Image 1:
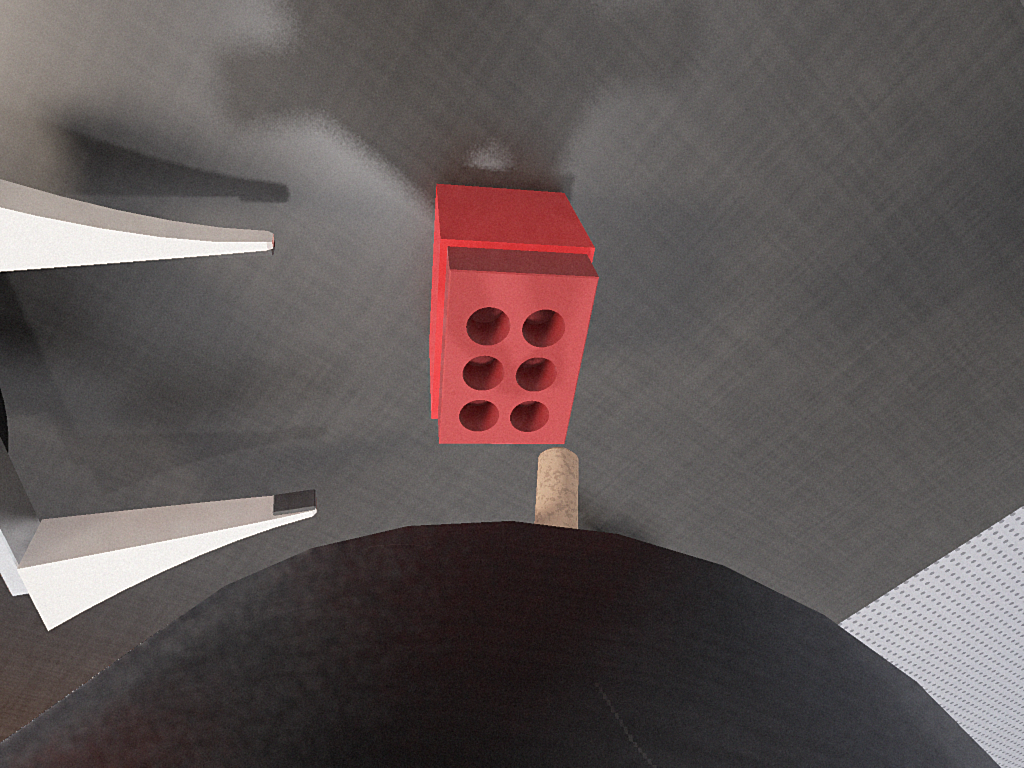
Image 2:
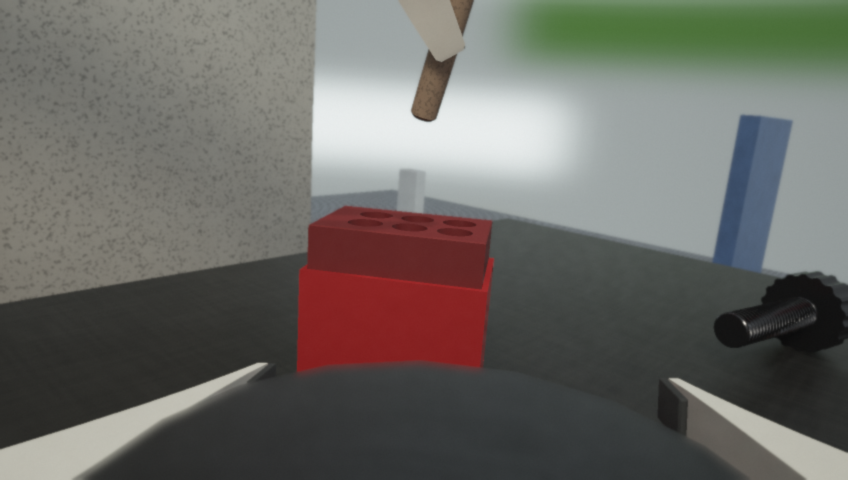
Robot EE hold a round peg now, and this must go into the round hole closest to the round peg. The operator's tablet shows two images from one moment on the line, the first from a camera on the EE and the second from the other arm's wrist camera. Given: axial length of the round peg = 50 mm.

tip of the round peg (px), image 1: (558, 454)
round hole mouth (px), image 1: (536, 374)
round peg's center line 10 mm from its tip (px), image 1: (557, 489)
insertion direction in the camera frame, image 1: [-0.12, -0.58, 0.81]
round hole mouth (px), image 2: (417, 219)
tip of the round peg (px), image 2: (422, 118)
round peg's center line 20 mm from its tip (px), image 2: (439, 63)
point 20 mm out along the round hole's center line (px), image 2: (421, 165)
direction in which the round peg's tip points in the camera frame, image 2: [-0.29, 0.86, 0.41]
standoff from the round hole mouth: 36.5 mm
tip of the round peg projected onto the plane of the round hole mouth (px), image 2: (415, 218)
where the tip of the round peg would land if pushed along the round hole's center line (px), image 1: (536, 372)

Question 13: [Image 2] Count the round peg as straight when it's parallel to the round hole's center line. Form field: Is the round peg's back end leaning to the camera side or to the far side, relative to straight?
The back end leans 12.1° to the camera side.

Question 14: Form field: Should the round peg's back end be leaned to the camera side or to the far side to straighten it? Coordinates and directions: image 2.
The back end should be leaned 12.1° to the far side.

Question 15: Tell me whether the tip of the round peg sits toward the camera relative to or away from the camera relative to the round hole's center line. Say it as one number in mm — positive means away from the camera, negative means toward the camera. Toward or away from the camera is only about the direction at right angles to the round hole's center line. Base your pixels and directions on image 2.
0.1

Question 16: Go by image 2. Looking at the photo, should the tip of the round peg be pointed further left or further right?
It should be pointed further right.

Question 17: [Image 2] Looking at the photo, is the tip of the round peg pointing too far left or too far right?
It's pointing too far left.
